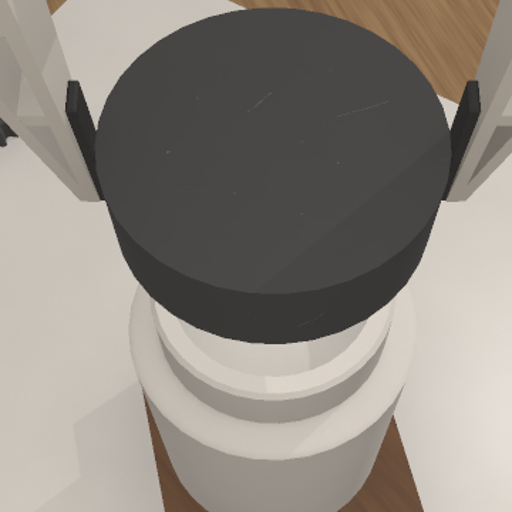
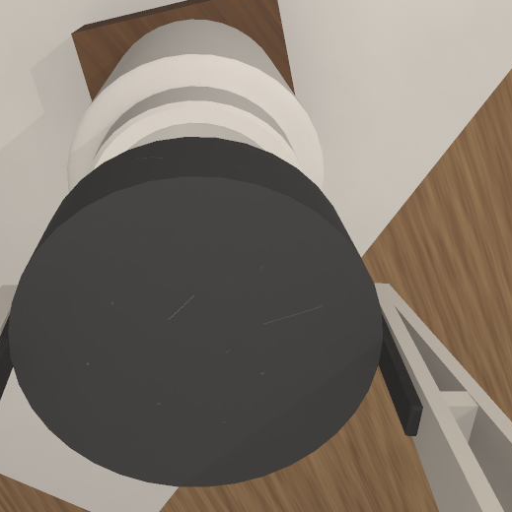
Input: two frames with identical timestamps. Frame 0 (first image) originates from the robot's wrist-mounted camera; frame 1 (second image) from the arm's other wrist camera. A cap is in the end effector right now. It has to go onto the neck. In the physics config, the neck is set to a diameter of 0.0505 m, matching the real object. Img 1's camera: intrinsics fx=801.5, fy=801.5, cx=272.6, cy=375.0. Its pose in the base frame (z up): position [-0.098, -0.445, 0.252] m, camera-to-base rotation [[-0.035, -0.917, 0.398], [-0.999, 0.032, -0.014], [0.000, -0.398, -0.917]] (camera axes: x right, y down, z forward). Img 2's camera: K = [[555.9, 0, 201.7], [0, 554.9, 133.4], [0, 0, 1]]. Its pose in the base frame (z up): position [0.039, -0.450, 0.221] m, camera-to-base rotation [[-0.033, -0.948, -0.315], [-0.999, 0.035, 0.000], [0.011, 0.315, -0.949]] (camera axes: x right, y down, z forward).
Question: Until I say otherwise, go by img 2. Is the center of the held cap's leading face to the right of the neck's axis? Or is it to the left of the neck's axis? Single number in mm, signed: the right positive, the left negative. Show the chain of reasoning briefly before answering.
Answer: Leading end at [196, 283], neck at [195, 211]
Gap along the axis ≈ 27.8 mm
Pushed straight on, it lands at [196, 212]
Its miss has a component of 0.1 px to the right
Scale that way ≈ 4.52 px/mm
Offset = 0.1 / 4.52 = 0.0 mm
Final answer: 0.0

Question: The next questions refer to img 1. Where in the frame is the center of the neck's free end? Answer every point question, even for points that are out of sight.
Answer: [272, 283]

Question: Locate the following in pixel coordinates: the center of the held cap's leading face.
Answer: [272, 202]

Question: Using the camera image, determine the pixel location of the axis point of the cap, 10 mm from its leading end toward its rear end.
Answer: [273, 165]

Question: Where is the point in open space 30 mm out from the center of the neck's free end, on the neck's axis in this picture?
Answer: [272, 194]

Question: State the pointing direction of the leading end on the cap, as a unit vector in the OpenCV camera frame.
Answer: [0.00, 0.40, 0.92]

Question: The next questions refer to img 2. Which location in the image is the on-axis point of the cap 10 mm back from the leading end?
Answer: [196, 320]

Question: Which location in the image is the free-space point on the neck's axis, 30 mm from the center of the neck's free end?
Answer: [196, 290]

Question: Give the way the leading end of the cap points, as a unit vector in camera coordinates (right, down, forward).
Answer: [-0.01, -0.32, 0.95]

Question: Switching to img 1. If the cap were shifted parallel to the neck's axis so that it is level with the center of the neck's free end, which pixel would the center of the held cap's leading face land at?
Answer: [272, 283]

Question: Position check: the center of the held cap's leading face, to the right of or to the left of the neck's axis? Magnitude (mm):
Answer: 0.0 mm
